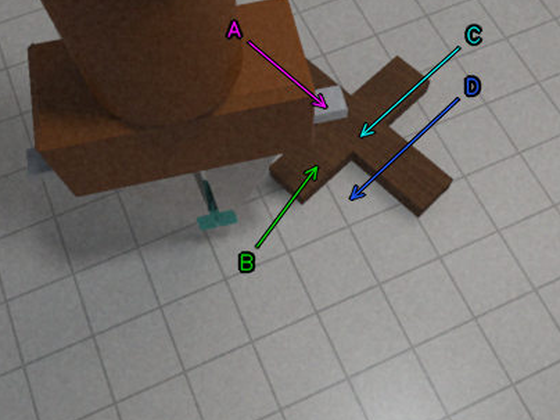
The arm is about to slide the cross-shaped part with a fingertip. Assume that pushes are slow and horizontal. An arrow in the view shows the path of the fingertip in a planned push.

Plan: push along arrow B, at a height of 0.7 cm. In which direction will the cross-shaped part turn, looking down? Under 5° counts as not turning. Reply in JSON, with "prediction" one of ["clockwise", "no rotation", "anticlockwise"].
{"prediction": "no rotation"}
